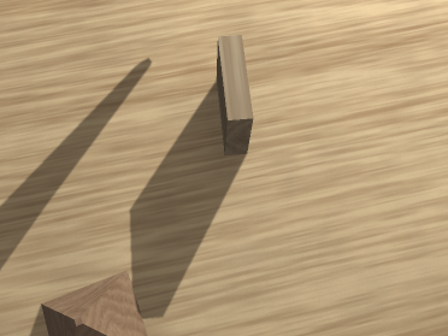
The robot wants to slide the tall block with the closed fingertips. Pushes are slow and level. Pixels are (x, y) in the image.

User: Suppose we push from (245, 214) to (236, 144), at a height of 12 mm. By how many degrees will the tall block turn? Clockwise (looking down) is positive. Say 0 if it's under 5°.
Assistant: 0
